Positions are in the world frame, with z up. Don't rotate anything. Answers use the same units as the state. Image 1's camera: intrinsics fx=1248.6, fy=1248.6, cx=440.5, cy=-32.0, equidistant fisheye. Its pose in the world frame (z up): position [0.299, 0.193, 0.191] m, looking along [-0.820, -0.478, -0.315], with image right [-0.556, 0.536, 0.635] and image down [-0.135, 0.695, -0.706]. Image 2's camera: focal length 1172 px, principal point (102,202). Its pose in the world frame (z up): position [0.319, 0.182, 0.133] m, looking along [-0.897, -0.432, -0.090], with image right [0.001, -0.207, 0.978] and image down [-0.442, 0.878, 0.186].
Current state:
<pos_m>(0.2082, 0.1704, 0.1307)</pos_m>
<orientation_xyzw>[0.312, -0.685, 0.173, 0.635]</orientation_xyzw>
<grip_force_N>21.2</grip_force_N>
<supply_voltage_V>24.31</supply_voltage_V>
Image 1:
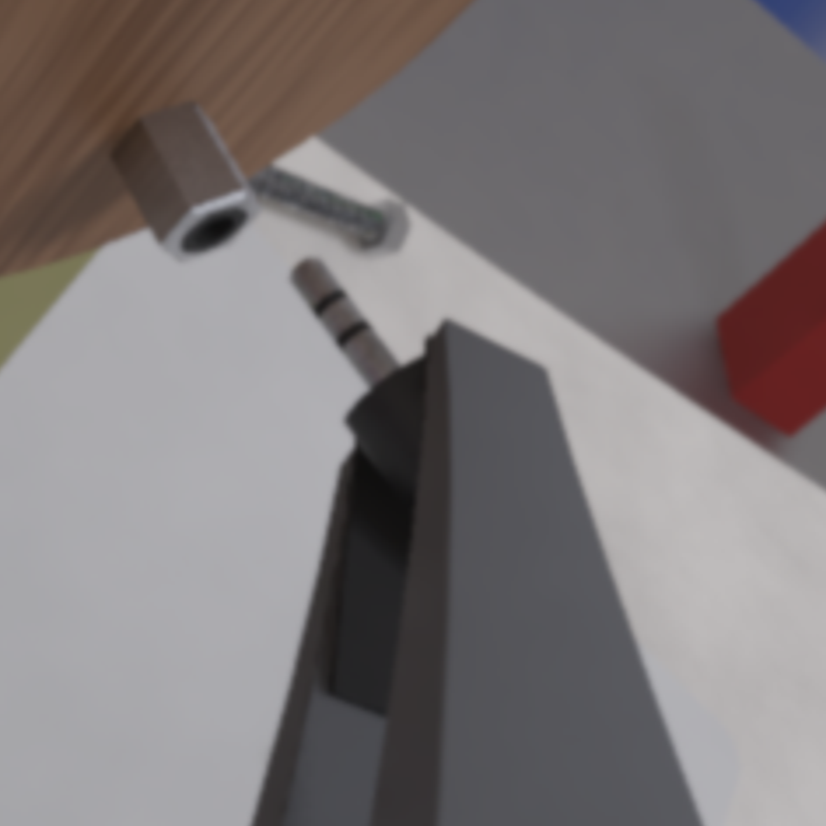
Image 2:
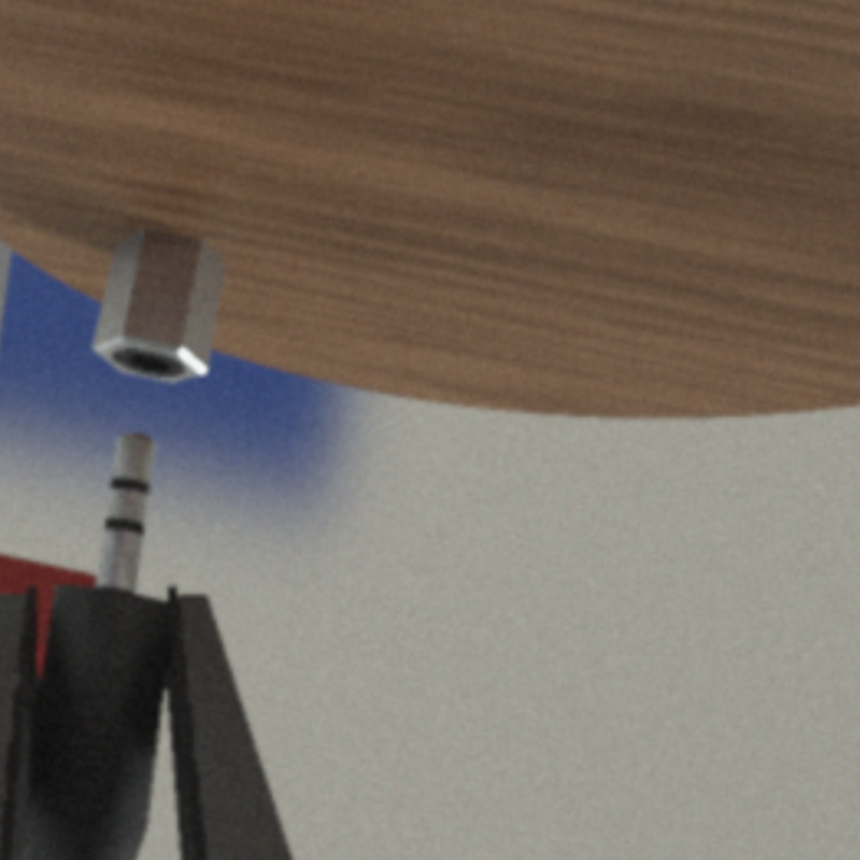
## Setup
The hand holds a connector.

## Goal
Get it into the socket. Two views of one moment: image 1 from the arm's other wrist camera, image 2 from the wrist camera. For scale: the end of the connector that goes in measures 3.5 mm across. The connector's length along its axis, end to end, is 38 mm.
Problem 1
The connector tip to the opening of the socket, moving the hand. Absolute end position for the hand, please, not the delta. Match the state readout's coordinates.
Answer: (0.2165, 0.1661, 0.1306)

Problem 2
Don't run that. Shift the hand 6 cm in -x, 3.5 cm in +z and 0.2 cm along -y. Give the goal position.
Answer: (0.1482, 0.1684, 0.1657)
